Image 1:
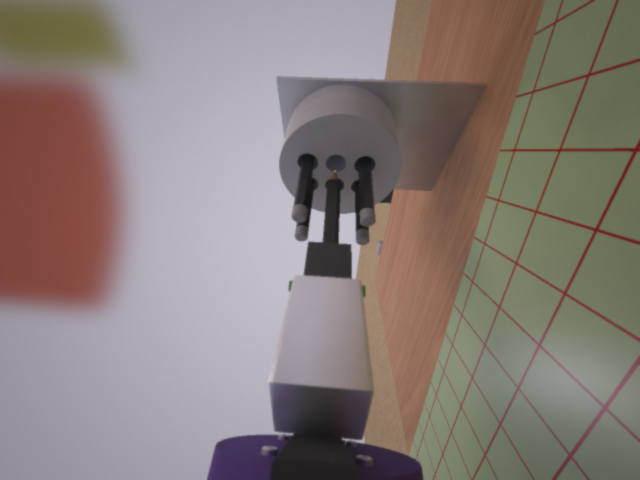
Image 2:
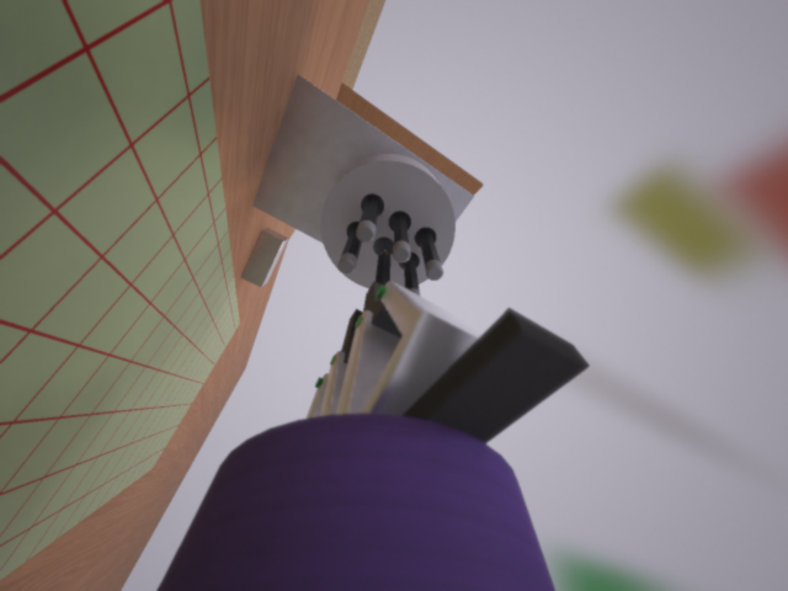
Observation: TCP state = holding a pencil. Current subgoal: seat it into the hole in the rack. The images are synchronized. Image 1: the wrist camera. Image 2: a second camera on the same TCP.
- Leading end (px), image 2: (385, 251)
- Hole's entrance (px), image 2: (384, 247)
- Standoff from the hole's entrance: 0.7 cm
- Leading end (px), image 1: (334, 170)
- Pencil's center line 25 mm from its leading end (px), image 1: (333, 194)
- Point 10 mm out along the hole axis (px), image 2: (383, 252)
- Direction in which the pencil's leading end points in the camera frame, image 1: [0.07, -0.82, 0.57]
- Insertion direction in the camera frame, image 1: [0.07, -0.82, 0.57]
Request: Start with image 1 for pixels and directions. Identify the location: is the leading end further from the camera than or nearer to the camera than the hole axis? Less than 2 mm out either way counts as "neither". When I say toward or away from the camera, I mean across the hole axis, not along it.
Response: neither
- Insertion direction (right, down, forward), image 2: [0.00, -0.52, 0.85]
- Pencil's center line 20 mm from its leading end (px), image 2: (384, 263)
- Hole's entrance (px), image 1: (336, 163)
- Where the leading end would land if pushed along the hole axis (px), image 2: (385, 247)
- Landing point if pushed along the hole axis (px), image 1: (335, 164)
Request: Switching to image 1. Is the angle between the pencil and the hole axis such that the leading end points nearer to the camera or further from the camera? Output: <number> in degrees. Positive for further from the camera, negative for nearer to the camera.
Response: 0
